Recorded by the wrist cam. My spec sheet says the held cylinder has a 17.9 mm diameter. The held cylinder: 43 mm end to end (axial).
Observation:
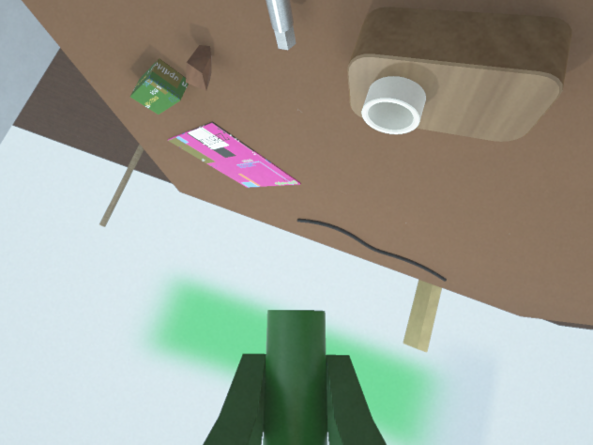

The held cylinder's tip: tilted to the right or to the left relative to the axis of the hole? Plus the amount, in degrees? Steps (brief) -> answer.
Tip at (296, 310)
30 mm back along its center line: (295, 421)
If it were straight, that would be at (262, 412)
The difference has a component of 34.2 px to the right
At about 3.56 px/mm, that's 34.2 / 3.56 = 9.6 mm
Its tail end leans asin(9.6 / 30) = 19° that way, so its tip points to the left
Answer: 19 degrees left
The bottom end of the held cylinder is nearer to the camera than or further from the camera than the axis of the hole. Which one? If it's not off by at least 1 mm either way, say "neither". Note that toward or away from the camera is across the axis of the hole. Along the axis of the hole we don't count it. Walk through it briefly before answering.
Tip at (296, 310), hole at (389, 118)
Gap along the axis ≈ 84.7 mm
Pushed straight in, it lands at (370, 85)
Its miss has a component of 27.2 px nearer to the camera
Scale that way ≈ 1.64 px/mm
Offset = 27.2 / 1.64 = 16.6 mm
Answer: nearer
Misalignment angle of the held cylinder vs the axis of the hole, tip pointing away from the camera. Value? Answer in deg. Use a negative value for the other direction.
3
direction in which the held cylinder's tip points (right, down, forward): [0.01, -0.95, 0.30]
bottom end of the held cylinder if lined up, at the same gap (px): (327, 320)
